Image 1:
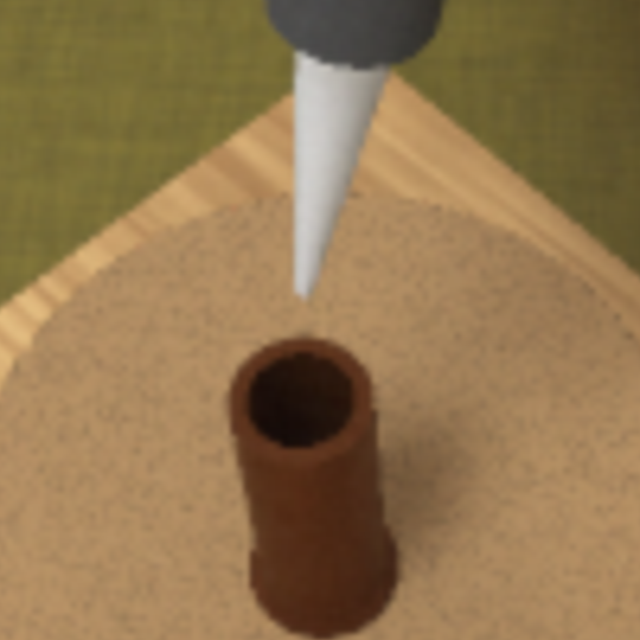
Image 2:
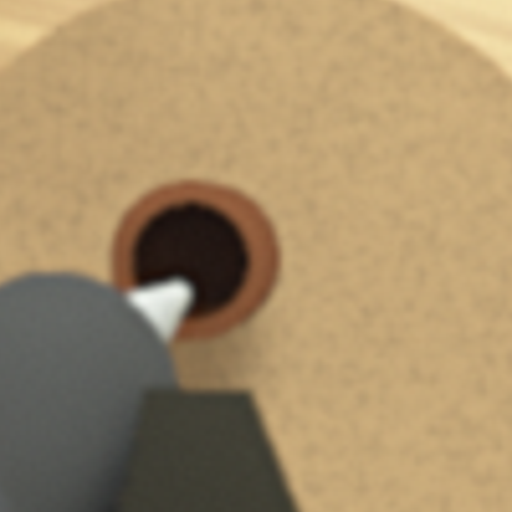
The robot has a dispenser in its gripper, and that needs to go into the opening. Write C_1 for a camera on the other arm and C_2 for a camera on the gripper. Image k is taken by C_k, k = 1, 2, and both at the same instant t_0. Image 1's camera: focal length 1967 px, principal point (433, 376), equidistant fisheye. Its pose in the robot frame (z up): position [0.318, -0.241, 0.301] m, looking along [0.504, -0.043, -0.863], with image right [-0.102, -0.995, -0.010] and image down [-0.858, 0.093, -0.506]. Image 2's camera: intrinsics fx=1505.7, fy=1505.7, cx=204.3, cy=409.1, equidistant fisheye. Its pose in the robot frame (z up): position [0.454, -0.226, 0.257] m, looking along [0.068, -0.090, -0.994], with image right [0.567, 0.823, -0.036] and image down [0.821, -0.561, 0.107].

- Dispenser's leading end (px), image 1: (304, 289)
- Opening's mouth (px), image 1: (300, 400)
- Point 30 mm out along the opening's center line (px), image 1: (284, 278)
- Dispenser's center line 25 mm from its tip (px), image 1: (325, 166)
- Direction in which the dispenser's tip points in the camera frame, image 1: [-0.15, 0.53, 0.83]
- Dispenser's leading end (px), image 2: (177, 295)
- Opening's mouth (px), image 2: (190, 260)
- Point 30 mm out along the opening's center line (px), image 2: (176, 262)
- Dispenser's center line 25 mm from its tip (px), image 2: (131, 333)
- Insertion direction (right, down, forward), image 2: [0.04, -0.11, 0.99]
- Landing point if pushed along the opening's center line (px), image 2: (187, 289)
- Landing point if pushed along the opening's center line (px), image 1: (315, 380)
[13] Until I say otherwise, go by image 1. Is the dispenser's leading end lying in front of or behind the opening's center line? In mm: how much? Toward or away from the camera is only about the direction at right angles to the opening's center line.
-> 2.7 mm behind
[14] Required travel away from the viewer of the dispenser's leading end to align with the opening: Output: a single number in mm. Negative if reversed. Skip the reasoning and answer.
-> -2.7
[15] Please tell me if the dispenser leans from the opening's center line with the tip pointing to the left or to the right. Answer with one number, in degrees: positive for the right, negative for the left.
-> -9
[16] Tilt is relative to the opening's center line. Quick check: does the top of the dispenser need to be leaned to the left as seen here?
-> Yes.
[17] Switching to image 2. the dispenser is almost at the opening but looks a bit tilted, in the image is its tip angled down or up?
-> its tip is angled up.
